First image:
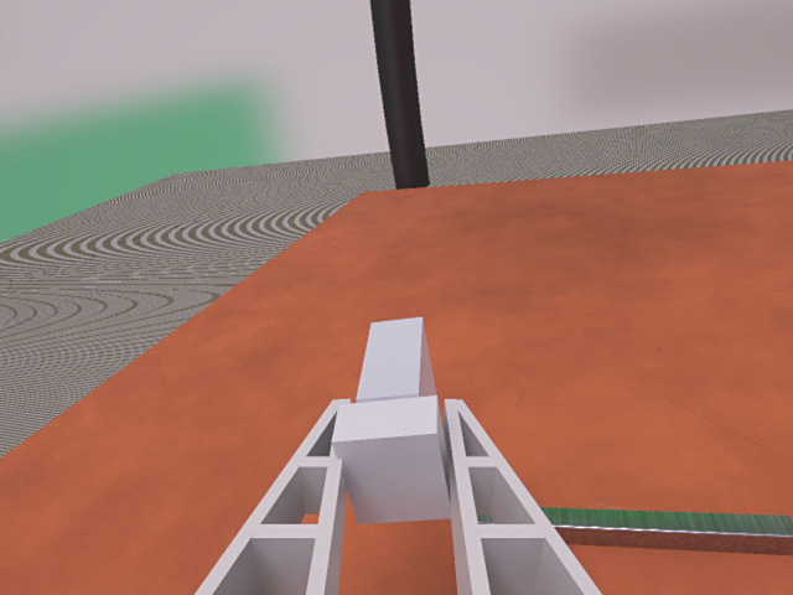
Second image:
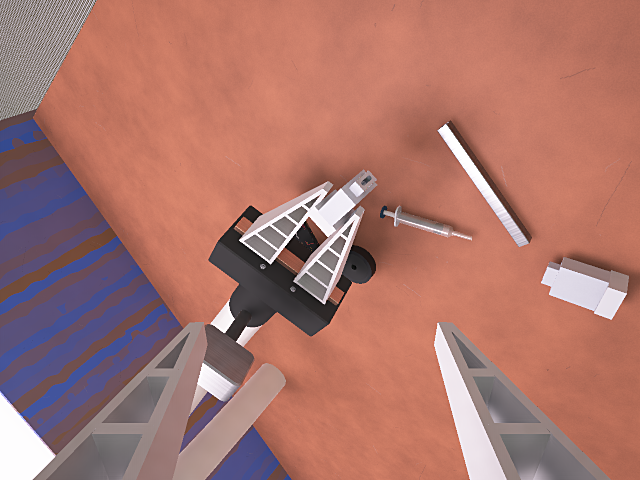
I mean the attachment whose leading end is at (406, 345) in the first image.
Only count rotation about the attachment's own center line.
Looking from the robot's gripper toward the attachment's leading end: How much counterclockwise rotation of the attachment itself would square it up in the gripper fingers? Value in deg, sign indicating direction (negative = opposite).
-10
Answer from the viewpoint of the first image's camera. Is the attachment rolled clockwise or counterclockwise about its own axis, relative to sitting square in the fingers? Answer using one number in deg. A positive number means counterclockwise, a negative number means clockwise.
10
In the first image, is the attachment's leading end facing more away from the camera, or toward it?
Away
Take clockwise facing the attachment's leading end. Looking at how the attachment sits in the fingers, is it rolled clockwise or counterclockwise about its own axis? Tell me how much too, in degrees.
10° clockwise
